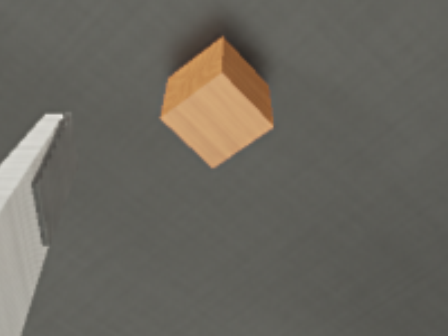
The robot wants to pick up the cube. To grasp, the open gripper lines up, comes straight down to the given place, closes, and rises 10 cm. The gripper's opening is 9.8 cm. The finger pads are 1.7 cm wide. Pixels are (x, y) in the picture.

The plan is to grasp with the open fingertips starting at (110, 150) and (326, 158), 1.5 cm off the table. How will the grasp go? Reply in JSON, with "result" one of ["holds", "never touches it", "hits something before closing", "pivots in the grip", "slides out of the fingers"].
{"result": "slides out of the fingers"}
